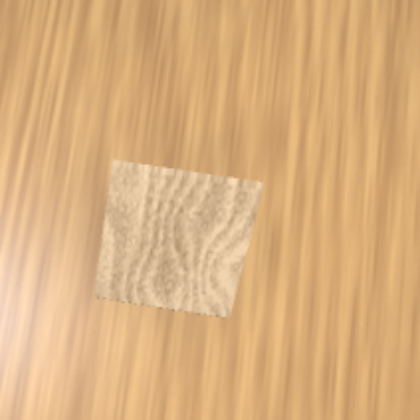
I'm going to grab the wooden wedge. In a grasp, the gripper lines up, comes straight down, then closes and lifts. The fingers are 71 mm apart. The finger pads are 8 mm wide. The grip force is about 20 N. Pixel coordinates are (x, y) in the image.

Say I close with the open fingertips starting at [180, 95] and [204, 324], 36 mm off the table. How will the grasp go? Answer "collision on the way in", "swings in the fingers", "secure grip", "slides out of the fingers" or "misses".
misses
